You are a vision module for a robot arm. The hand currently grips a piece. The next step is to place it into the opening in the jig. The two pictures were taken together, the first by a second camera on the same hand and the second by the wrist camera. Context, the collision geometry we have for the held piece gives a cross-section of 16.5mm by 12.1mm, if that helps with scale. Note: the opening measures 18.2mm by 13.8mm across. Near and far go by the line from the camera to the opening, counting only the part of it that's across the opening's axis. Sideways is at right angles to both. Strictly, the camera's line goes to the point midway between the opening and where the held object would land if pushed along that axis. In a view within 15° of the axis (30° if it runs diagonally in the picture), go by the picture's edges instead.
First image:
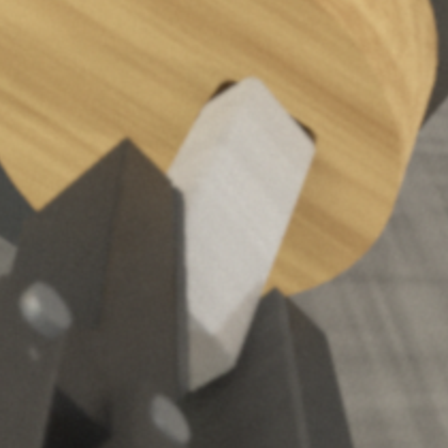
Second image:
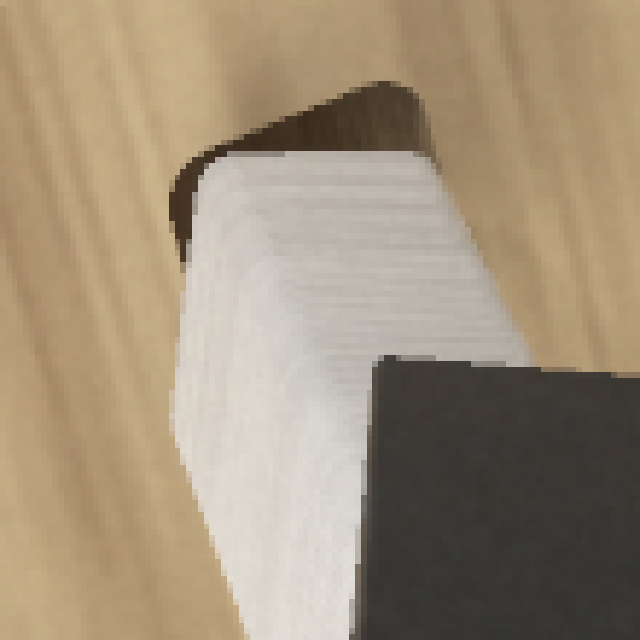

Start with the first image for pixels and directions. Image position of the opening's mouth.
(254, 131)
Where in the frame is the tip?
(258, 130)
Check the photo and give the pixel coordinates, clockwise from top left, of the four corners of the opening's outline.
(226, 73), (323, 135), (282, 186), (189, 127)
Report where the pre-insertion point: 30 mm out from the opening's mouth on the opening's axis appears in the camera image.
(195, 254)
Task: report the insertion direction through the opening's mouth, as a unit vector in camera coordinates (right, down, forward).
[0.33, -0.51, 0.79]
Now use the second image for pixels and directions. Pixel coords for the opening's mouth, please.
(327, 273)
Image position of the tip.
(303, 298)
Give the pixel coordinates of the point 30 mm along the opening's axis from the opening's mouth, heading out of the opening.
(584, 564)
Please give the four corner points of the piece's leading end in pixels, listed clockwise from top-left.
(199, 150), (443, 148), (401, 440), (165, 446)
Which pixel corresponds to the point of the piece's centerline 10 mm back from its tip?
(349, 405)
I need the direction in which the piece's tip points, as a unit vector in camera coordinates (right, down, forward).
[-0.26, -0.42, 0.87]
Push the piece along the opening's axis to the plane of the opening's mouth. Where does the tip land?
(291, 285)
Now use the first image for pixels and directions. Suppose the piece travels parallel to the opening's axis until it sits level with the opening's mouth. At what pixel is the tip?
(261, 124)
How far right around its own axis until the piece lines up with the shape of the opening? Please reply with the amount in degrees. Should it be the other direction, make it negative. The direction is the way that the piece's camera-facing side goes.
-19.4
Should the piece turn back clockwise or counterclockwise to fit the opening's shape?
counterclockwise
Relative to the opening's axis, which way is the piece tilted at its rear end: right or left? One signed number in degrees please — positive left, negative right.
-0.4
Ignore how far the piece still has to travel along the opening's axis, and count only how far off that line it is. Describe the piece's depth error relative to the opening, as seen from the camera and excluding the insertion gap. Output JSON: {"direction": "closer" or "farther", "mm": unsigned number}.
{"direction": "closer", "mm": 2}
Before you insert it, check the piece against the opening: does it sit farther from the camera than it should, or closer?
Closer
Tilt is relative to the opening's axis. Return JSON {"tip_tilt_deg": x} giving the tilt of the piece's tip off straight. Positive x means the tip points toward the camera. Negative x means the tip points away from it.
{"tip_tilt_deg": -9.5}
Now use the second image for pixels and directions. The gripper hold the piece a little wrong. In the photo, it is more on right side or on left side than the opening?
Left side
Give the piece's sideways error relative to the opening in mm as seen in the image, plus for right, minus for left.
-2 mm
